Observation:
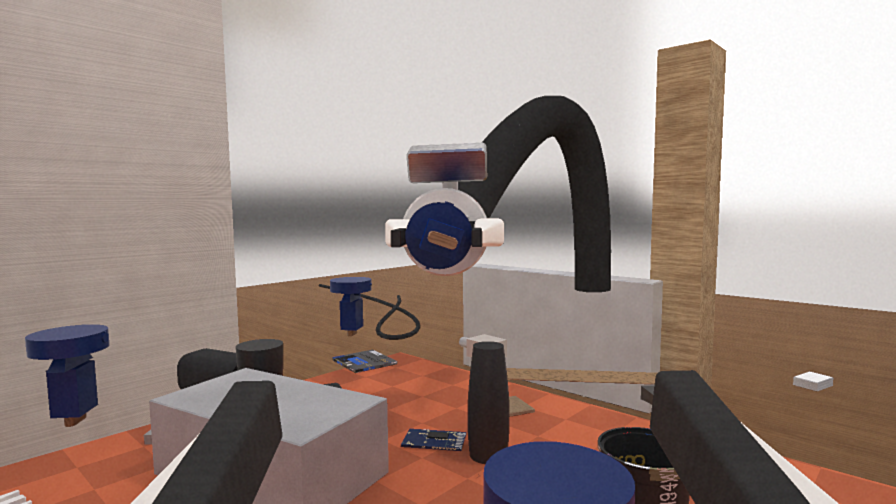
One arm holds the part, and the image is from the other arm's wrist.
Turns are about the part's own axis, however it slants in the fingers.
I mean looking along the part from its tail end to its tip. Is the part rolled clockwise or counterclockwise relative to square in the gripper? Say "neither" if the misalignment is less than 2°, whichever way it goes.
counterclockwise
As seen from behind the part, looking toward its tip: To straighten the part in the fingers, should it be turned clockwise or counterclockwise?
clockwise
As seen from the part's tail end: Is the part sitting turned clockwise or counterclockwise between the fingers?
counterclockwise
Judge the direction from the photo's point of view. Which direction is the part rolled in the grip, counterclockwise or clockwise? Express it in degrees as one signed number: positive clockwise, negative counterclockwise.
+19
